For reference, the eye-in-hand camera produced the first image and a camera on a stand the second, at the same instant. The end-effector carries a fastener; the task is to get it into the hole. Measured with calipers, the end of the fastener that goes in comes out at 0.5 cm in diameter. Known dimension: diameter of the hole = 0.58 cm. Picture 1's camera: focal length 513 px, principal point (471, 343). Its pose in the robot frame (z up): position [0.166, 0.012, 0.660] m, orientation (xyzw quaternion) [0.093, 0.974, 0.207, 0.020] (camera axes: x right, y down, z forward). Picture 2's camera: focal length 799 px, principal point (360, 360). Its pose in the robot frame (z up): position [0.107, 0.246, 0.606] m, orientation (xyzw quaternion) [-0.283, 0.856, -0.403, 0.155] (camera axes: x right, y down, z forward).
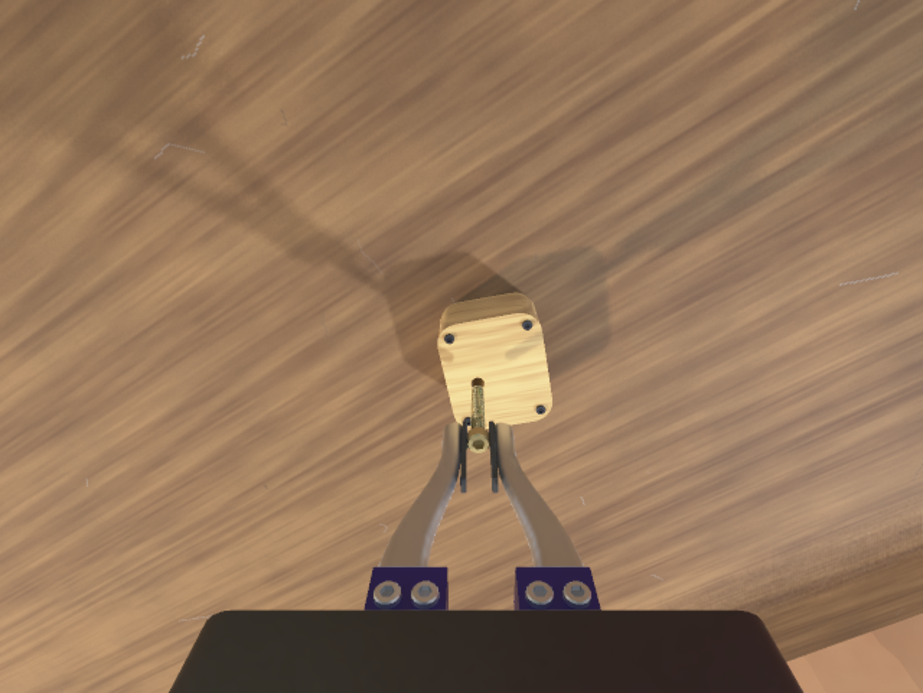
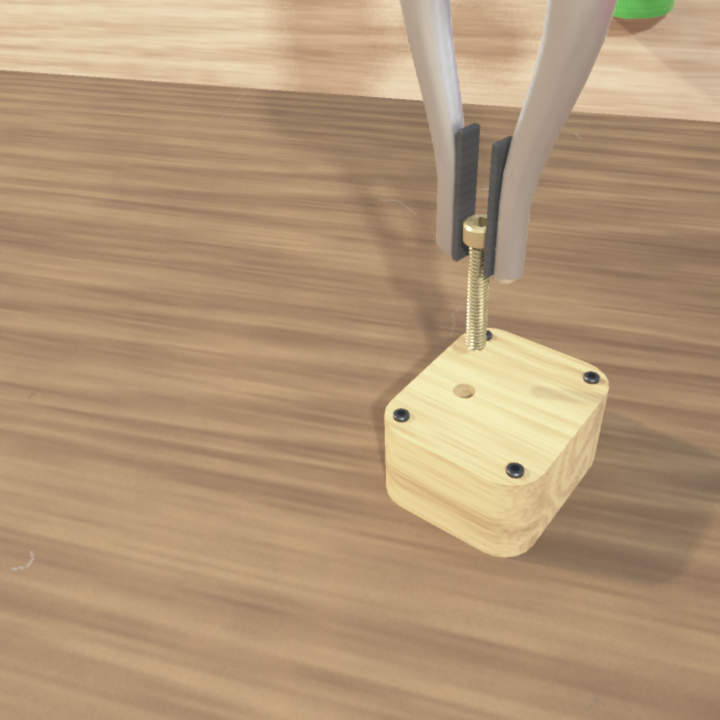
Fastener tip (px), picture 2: (475, 346)
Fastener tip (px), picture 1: (477, 390)
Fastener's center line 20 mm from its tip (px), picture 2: (478, 278)
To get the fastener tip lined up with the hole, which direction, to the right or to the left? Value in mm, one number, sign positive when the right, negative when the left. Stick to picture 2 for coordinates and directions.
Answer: -2.2
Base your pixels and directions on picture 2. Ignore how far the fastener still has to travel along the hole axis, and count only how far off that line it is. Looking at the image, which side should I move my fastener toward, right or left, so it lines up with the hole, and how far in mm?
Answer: Left, 2.2 mm
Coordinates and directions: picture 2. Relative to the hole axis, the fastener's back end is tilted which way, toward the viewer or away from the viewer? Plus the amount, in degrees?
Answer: Toward, 1.1 degrees
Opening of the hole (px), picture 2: (464, 390)
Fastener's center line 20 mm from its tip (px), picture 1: (478, 419)
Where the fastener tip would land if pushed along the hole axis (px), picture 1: (477, 375)
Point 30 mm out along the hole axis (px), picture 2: (470, 292)
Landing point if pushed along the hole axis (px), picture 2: (473, 383)
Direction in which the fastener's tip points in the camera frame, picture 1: [0.00, -0.43, 0.90]
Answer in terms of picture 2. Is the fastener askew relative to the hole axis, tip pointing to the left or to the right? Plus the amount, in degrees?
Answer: Right, 1.1 degrees
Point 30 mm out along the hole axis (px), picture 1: (478, 423)
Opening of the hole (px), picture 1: (477, 383)
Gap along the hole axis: 12.1 mm
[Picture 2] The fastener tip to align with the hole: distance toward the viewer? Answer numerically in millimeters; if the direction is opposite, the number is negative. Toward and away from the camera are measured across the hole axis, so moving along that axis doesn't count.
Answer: 3.0
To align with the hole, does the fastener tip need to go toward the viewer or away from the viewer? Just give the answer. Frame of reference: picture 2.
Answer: Toward
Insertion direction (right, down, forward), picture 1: [0.00, -0.41, 0.91]
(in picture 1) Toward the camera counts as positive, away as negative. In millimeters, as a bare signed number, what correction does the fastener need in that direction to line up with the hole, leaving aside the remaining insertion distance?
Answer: -3.7
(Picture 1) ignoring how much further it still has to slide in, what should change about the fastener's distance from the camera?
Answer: make it farther
